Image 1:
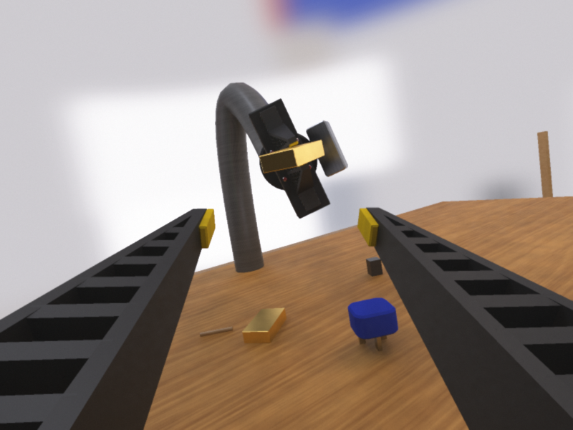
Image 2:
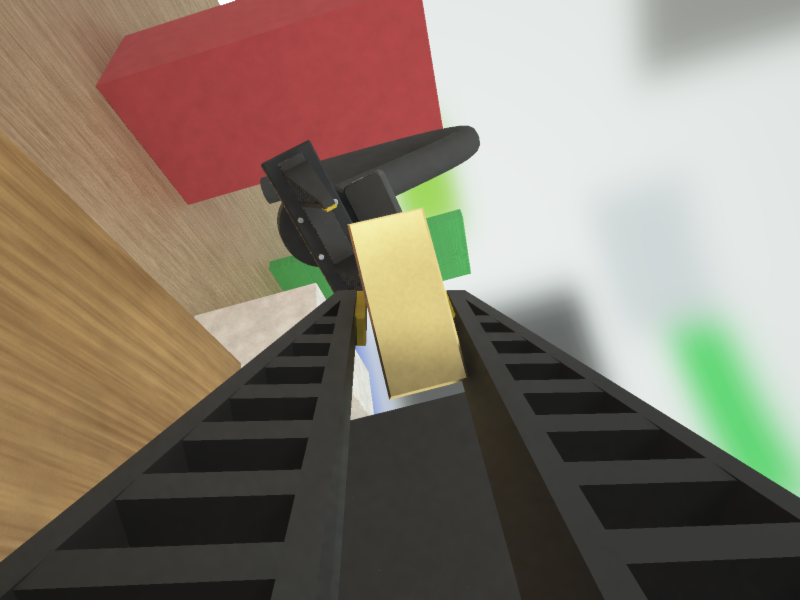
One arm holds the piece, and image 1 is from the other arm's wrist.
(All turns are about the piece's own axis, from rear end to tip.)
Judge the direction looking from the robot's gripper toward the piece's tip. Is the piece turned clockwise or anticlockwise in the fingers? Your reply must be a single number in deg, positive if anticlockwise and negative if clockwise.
13

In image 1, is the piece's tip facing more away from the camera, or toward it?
Toward

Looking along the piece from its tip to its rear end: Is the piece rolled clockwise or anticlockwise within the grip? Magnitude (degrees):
13° clockwise

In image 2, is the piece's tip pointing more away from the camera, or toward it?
Away

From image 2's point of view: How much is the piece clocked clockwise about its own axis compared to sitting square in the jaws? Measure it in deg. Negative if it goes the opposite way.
-13
